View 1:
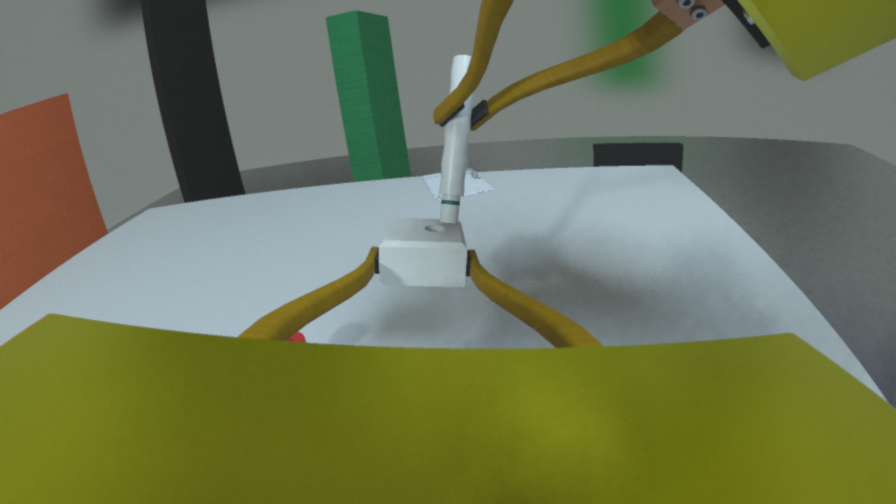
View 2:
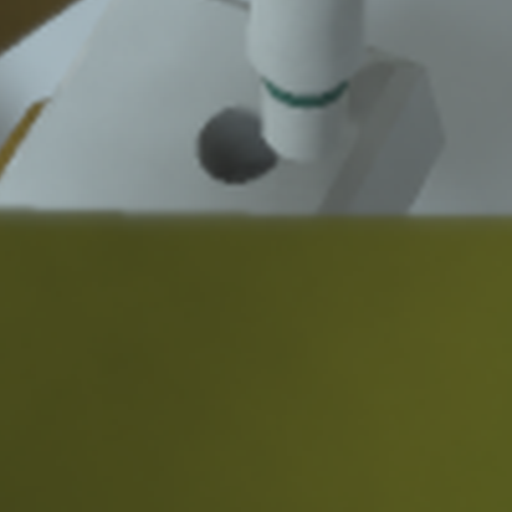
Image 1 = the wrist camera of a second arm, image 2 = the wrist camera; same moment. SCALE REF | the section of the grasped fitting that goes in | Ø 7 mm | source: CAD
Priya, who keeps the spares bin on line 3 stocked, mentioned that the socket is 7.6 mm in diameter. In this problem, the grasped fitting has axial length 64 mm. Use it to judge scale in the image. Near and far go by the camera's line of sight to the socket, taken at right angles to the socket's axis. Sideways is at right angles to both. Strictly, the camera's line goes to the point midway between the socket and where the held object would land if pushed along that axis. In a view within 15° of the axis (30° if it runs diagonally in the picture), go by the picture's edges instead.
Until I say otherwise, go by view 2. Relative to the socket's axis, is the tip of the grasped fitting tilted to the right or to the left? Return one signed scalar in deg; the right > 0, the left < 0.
-15

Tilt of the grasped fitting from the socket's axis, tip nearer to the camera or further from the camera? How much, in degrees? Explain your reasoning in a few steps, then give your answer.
Tip at (304, 131)
10 mm back along its center line: (306, 50)
If it were straight, that would be at (282, 73)
The difference has a component of 15.8 px further from the camera
At about 10.53 px/mm, that's 15.8 / 10.53 = 1.5 mm
Its back end leans asin(1.5 / 10) = 9° that way, so its tip points nearer to the camera
=> Nearer, 9°

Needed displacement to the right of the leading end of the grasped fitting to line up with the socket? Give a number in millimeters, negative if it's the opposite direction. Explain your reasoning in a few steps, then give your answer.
Tip at (304, 131), socket at (240, 144)
Gap along the axis ≈ 1.5 mm
Pushed straight in, it lands at (307, 139)
Its miss has a component of 63.9 px to the right
Scale that way ≈ 11.76 px/mm
Offset = 63.9 / 11.76 = 5.4 mm
=> -5.4
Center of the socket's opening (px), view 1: (434, 228)
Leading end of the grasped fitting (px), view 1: (448, 222)
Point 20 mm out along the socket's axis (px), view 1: (437, 175)
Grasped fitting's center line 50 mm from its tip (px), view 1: (461, 93)
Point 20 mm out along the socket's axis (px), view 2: (189, 25)
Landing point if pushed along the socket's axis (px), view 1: (448, 226)
